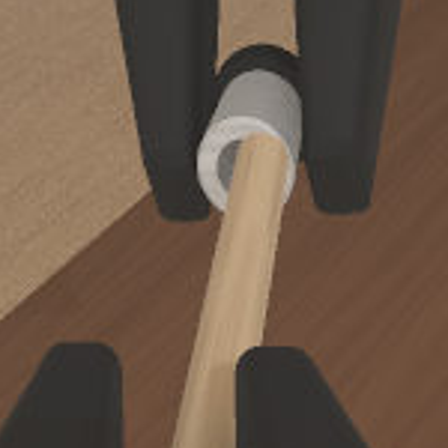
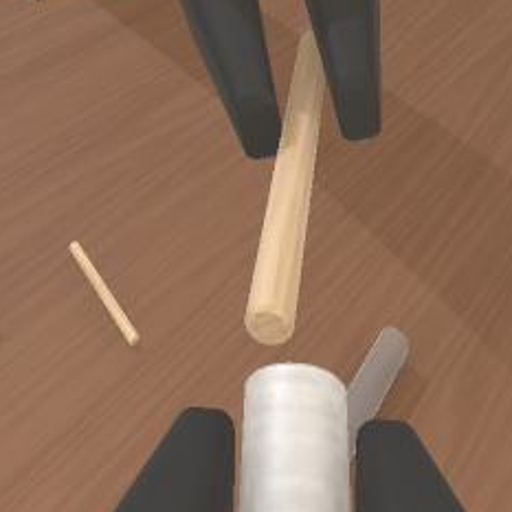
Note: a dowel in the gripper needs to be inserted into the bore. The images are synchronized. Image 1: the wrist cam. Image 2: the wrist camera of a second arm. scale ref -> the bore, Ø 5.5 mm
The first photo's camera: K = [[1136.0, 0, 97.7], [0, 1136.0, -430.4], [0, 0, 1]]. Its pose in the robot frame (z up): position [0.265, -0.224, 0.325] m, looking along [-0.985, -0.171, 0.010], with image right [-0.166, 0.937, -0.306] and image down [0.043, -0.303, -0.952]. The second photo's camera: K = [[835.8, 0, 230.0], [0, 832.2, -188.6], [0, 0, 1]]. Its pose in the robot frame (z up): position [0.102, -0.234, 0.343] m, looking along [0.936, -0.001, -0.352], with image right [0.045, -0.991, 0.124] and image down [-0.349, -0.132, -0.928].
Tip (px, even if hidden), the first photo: [264, 152]
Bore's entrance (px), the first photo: [244, 169]
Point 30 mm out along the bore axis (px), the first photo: [200, 312]
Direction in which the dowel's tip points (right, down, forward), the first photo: [0.27, -0.19, 0.94]
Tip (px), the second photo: [268, 328]
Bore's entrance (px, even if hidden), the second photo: [295, 384]
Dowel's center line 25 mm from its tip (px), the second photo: [294, 165]
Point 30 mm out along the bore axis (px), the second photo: [297, 114]
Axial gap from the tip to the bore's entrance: 3.6 mm
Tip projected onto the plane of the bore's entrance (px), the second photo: [267, 370]
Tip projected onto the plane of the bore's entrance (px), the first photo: [267, 139]

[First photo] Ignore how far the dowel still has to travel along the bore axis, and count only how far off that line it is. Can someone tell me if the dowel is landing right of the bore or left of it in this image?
It's landing right of it.

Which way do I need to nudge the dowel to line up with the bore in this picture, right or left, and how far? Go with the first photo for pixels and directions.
Left, 1.3 mm

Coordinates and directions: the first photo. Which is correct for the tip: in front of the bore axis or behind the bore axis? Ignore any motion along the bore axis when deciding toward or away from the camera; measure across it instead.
In front

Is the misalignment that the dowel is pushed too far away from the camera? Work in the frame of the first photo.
No

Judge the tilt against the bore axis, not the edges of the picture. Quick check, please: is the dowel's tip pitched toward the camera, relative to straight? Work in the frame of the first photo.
Yes

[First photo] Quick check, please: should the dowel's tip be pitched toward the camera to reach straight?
No
